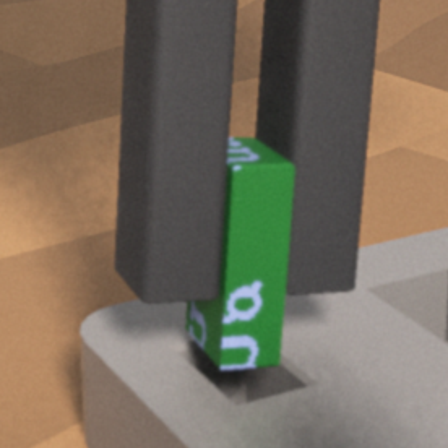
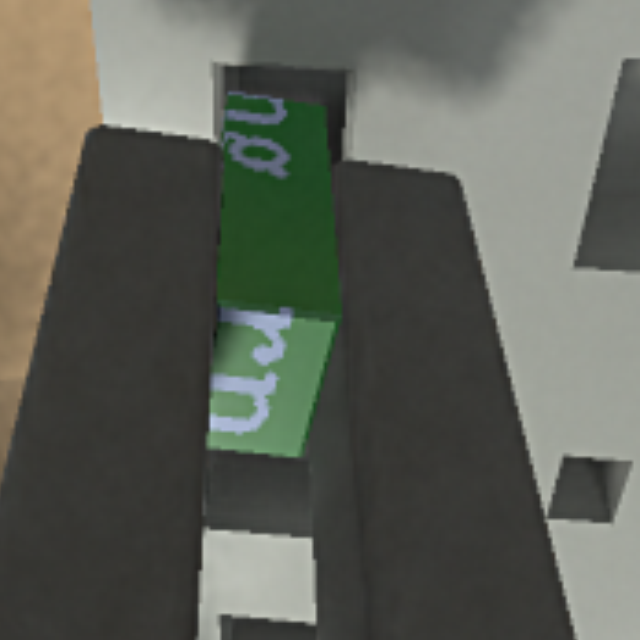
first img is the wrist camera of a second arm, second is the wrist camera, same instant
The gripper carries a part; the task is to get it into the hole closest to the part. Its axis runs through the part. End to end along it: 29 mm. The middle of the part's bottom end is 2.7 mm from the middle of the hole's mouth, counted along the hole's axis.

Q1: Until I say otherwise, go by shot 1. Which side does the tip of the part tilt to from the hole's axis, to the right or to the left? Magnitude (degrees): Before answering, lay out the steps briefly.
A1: Tip at [231, 348]
20 mm back along its center line: [240, 211]
If it were straight, that would be at [231, 216]
The difference has a component of 9.1 px to the right
At about 7.48 px/mm, that's 9.1 / 7.48 = 1.2 mm
Its tail end leans asin(1.2 / 20) = 3° that way, so its tip points to the left
Answer: Left, 3°
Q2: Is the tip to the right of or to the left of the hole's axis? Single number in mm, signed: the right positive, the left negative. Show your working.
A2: Tip at [231, 348], hole at [242, 364]
Gap along the axis ≈ 2.7 mm
Pushed straight in, it lands at [231, 365]
Its miss has a component of 11.3 px to the left
Scale that way ≈ 7.23 px/mm
Offset = 11.3 / 7.23 = 1.6 mm
Answer: -1.6
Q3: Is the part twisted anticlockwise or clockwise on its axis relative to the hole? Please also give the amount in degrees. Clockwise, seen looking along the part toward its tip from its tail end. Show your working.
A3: Across its tip, its midline runs from [204, 350] to [257, 347]
Matched to the hole, that would run from [206, 352] to [255, 345]
So it's rolled about 9° clockwise
Answer: Clockwise, 9°
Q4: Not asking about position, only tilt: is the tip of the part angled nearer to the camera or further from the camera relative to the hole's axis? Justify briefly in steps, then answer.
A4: Tip at [231, 348]
20 mm back along its center line: [240, 211]
If it were straight, that would be at [231, 216]
The difference has a component of 5.9 px further from the camera
At about 2.92 px/mm, that's 5.9 / 2.92 = 2.0 mm
Its tail end leans asin(2.0 / 20) = 6° that way, so its tip points nearer to the camera
Answer: Nearer
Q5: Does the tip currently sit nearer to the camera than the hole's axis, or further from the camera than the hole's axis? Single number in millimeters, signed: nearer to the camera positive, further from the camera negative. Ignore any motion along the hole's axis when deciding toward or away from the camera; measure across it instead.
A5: 0.5
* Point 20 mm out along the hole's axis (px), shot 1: [242, 233]
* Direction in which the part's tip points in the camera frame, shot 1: [-0.03, 0.97, 0.25]
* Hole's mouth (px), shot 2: [282, 150]
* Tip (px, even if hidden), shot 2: [262, 164]
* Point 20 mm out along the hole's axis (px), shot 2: [259, 298]
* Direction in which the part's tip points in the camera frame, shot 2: [0.00, -0.59, 0.81]
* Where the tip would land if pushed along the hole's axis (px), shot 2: [265, 146]
